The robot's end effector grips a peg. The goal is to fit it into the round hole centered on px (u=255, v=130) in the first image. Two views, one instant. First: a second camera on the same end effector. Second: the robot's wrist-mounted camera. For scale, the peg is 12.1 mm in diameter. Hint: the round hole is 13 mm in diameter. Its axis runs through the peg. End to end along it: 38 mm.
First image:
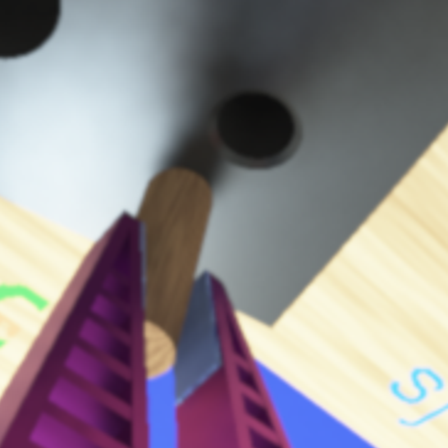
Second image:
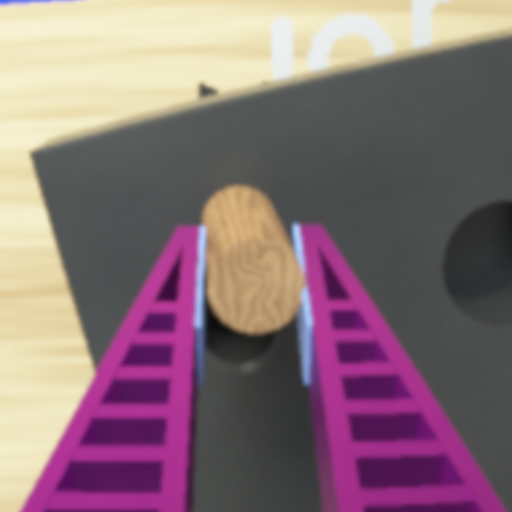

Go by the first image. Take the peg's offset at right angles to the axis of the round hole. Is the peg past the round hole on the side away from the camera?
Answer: Yes
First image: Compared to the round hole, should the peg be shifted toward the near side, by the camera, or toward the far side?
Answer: Toward the near side, 16 mm.
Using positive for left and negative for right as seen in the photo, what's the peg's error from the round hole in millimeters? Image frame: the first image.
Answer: +10 mm
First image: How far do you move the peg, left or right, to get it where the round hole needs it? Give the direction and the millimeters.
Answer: 10 mm right
